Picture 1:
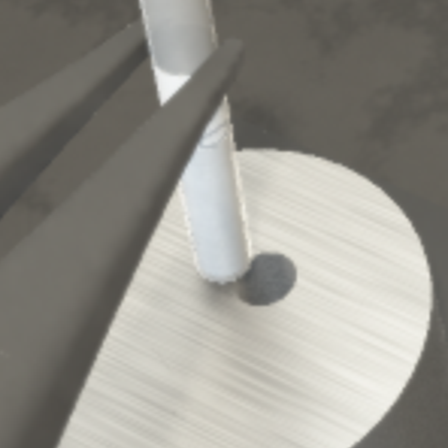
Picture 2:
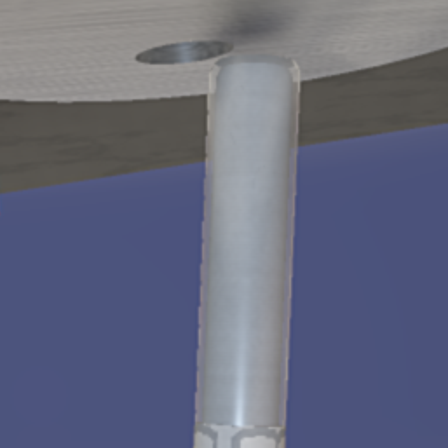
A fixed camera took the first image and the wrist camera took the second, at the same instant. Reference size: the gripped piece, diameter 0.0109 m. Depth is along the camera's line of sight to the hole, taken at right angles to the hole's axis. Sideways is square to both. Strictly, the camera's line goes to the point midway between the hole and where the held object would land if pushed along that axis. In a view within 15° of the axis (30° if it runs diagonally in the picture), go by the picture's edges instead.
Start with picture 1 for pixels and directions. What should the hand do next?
Swing the gripped piece's tail end 5° left and 5° away from the camera, pivoting on its tip. Move the gripped piece 5.9 mm right and 6.0 mm towards the camera. Then slide it straight in.
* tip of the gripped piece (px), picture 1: (223, 259)
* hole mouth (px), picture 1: (264, 278)
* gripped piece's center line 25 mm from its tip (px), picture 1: (210, 186)
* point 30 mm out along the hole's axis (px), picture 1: (232, 184)
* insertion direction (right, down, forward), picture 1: [0.07, 0.68, 0.73]
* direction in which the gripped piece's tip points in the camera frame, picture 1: [-0.05, 0.65, 0.76]
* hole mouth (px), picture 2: (184, 53)
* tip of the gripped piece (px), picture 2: (255, 63)
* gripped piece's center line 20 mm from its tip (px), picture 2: (248, 228)
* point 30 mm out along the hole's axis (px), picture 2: (205, 298)
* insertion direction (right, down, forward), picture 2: [-0.09, -1.00, -0.02]
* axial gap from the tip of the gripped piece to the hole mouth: 2.1 mm
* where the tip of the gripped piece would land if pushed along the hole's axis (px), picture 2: (253, 46)
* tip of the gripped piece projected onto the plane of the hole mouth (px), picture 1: (226, 266)
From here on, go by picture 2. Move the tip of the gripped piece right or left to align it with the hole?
left
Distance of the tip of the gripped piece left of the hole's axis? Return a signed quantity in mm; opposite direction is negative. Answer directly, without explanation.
-8.4
